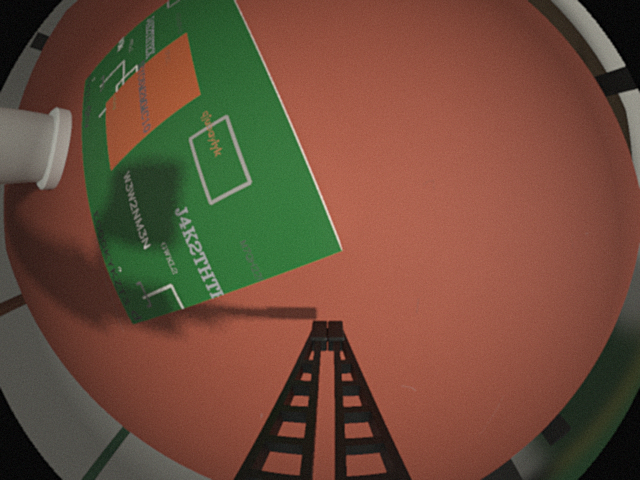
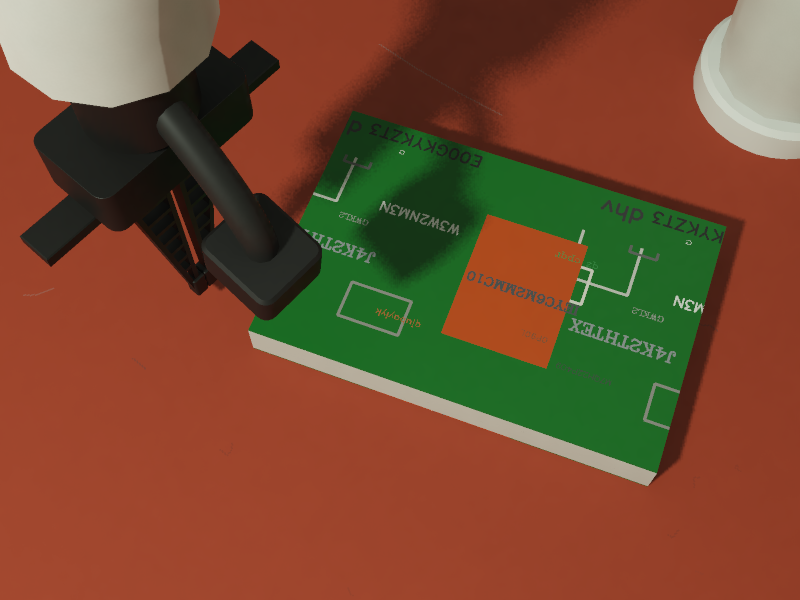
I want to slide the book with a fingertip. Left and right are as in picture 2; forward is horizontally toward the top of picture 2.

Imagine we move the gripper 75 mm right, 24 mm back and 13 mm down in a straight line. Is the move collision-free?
No
